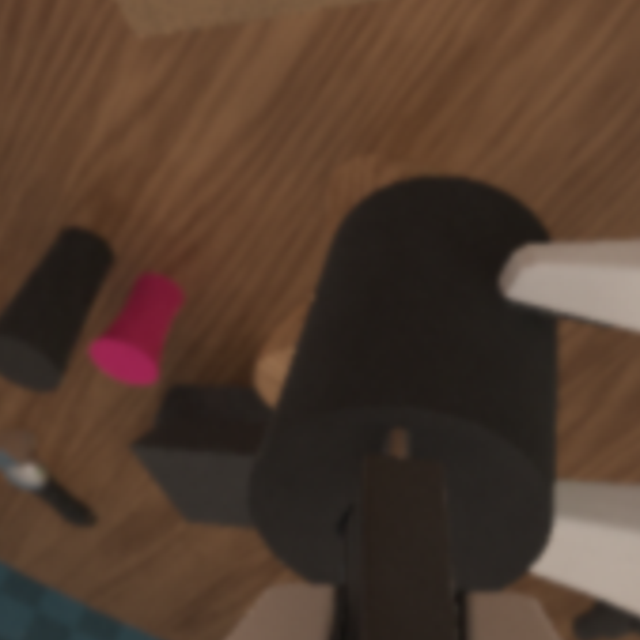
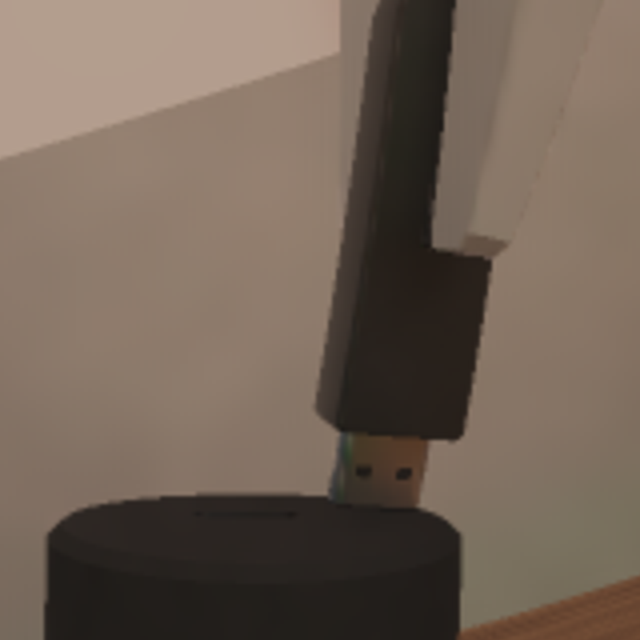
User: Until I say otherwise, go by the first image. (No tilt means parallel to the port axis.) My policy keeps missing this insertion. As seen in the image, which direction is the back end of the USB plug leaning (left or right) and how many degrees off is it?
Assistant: Right, 7 degrees
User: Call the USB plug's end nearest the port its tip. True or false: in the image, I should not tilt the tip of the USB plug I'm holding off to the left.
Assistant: True
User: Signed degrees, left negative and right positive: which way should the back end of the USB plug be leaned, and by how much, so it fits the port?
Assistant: -7°
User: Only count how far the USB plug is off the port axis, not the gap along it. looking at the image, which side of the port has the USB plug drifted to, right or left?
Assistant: right
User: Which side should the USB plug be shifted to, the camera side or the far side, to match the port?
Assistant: The far side, 10.7 mm.
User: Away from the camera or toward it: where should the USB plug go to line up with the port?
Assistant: Away from it
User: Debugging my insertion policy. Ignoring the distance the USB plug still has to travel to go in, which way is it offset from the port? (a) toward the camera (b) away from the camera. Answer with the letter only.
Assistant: a
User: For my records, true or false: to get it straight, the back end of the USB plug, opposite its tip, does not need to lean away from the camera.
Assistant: False
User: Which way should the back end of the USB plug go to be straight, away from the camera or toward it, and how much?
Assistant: Away from the camera, 7 degrees.
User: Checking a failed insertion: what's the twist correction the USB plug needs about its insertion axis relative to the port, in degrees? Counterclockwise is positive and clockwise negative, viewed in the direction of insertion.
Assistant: -13°
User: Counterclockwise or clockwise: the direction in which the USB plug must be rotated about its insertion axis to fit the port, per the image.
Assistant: clockwise
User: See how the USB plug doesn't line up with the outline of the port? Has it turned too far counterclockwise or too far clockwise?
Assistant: counterclockwise
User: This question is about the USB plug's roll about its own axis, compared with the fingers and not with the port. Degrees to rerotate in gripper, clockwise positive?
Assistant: -9°
